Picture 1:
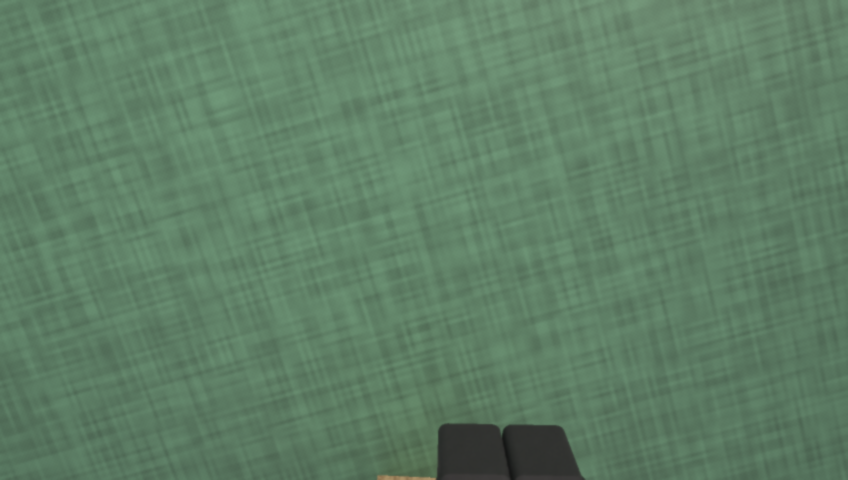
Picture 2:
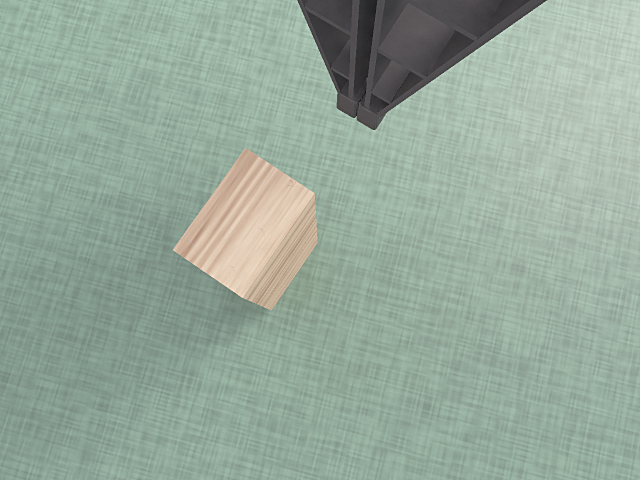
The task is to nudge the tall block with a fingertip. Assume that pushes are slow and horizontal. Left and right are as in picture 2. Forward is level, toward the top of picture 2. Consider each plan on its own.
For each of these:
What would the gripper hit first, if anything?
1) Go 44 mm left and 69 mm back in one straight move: The tall block
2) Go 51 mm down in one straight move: Nothing
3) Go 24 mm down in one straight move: Nothing
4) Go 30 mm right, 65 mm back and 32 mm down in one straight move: Nothing
